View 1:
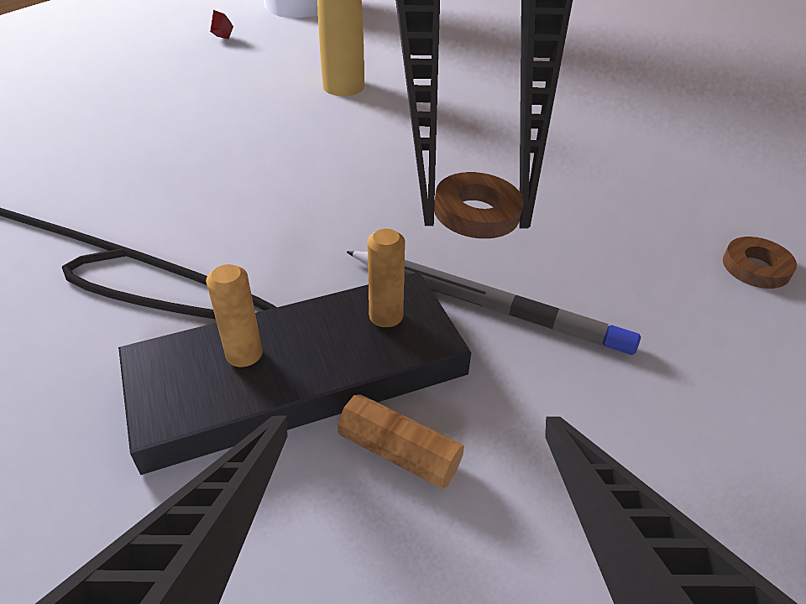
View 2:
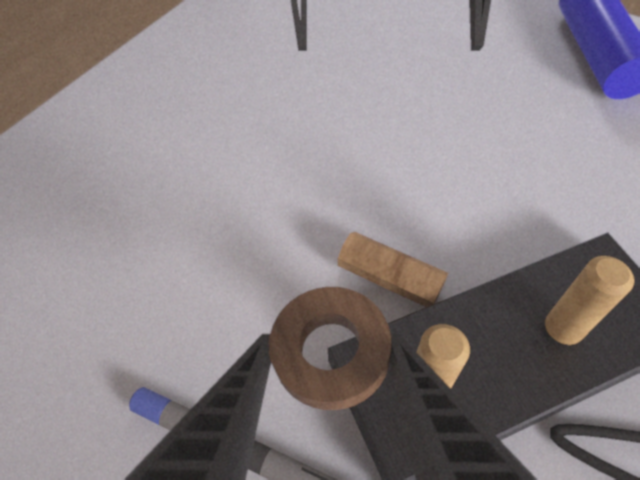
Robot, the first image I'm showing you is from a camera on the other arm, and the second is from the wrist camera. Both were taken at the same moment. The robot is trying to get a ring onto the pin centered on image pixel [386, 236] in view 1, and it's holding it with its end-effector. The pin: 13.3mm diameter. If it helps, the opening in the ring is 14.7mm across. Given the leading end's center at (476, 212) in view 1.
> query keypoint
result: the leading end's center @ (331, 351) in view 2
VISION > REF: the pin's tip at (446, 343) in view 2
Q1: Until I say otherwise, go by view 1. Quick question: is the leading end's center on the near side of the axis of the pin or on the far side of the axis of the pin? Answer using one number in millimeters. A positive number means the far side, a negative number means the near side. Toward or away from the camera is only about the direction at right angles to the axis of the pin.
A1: +6

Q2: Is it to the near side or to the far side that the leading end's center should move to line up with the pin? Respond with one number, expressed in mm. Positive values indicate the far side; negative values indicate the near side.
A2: -6

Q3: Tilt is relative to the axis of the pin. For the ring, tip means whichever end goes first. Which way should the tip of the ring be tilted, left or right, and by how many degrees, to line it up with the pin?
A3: Right, 4 degrees

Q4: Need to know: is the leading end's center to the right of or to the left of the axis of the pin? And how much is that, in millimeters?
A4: 31 mm right

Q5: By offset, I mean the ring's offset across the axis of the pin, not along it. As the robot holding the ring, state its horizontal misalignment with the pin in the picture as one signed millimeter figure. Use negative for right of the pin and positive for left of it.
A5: -31 mm
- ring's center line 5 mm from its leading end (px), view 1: (478, 200)
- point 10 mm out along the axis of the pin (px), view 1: (386, 213)
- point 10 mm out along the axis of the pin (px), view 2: (453, 328)
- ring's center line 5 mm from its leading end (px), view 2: (329, 343)
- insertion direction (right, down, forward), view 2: [0.03, 0.55, 0.83]
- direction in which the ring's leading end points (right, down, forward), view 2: [0.09, 0.55, 0.83]
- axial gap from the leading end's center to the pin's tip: 8 mm
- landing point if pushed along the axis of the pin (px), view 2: (331, 362)
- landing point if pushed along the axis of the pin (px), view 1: (474, 230)
